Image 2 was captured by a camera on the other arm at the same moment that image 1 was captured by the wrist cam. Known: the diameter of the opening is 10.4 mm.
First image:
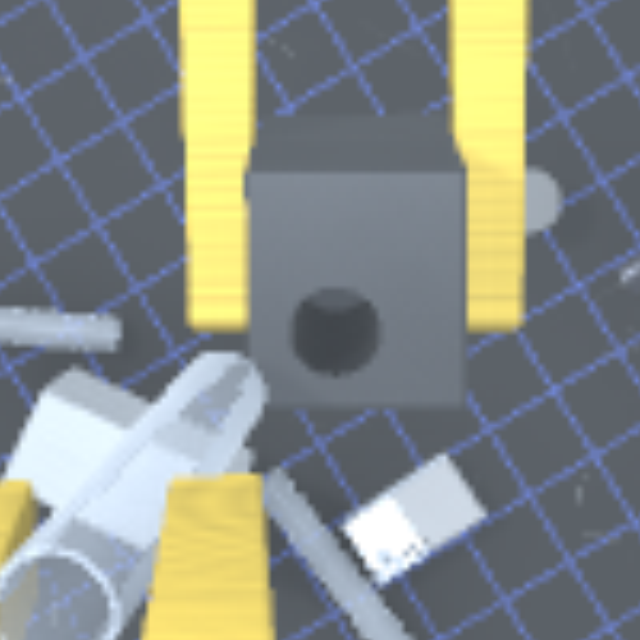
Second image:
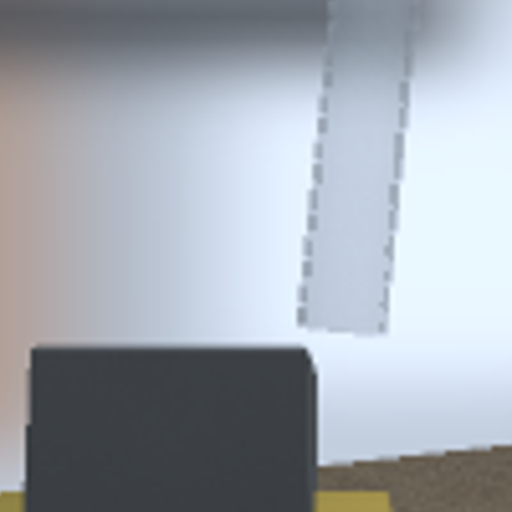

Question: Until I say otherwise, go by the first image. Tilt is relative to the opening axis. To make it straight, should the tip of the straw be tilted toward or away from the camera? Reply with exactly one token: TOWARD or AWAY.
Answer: TOWARD
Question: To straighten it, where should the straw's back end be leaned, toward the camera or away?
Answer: It should be leaned away from the camera.
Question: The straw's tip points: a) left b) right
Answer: b
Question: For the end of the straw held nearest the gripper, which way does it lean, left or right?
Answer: left
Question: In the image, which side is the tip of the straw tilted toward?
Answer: Right
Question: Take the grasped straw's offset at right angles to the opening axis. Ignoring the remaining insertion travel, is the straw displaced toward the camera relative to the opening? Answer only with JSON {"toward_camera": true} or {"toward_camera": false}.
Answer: {"toward_camera": false}
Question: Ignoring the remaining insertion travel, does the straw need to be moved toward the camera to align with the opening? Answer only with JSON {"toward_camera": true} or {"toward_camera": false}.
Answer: {"toward_camera": true}
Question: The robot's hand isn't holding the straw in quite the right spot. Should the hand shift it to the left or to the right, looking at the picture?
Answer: It should shift it to the right.
